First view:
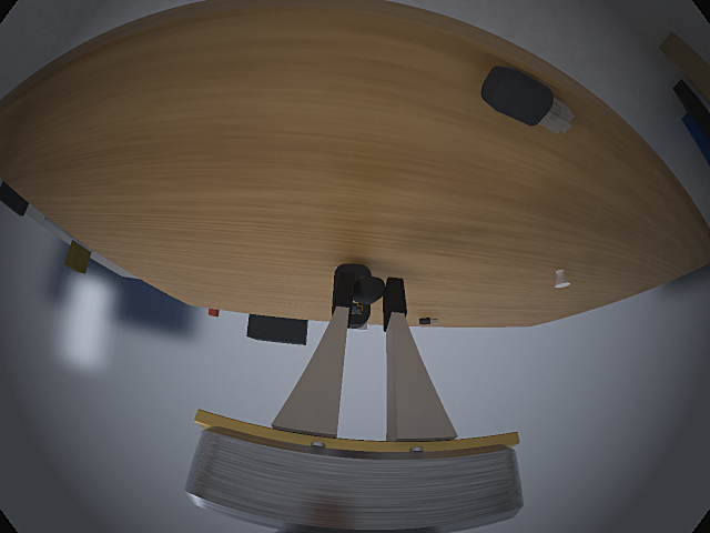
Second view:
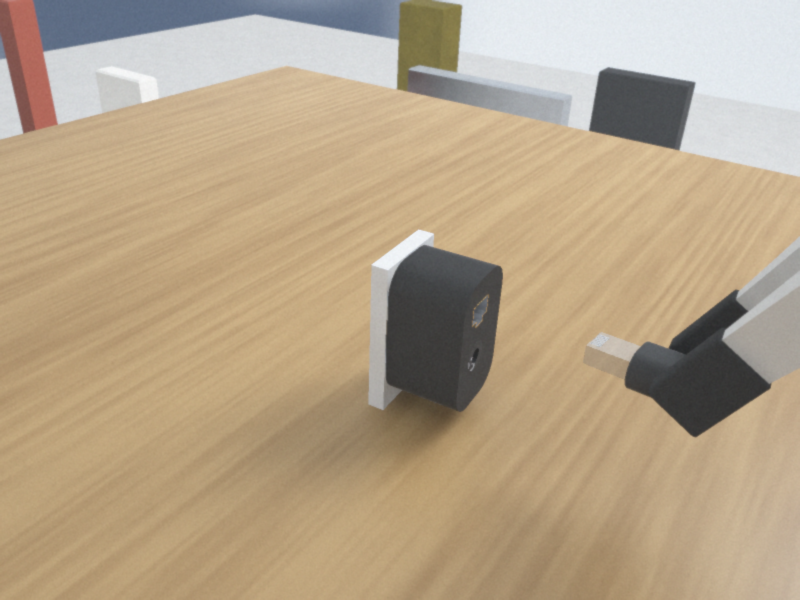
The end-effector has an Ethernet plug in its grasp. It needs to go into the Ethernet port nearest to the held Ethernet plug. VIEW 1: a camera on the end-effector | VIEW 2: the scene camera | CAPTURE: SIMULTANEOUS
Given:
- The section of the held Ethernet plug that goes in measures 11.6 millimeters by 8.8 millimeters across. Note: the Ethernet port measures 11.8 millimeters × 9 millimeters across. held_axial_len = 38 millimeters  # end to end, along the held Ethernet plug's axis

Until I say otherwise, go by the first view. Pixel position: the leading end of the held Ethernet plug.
(358, 298)
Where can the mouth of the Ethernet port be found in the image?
(354, 309)
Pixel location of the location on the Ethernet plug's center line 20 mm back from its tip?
(365, 292)
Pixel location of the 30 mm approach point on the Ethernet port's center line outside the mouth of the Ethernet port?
(357, 301)
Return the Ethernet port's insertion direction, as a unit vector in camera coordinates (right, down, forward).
[-0.06, 0.34, 0.94]
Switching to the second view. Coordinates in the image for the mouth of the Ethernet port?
(480, 310)
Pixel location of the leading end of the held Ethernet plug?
(591, 347)
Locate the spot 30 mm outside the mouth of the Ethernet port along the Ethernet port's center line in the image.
(563, 336)
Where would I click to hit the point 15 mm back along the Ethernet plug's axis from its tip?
(636, 363)
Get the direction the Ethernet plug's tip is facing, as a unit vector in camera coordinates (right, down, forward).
[-0.79, -0.32, 0.52]
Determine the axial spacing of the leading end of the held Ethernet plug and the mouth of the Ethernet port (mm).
40.0
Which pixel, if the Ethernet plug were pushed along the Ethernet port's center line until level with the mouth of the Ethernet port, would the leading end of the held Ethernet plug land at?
(479, 311)
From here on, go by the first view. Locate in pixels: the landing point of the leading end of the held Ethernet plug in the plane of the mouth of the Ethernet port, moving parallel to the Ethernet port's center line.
(355, 309)
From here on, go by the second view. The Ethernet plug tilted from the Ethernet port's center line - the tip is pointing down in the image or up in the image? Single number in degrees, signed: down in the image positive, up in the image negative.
-3
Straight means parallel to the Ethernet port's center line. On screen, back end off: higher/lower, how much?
Lower, 3°
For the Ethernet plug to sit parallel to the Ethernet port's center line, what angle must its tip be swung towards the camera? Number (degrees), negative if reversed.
7
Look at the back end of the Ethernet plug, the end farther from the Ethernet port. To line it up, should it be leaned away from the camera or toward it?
Away
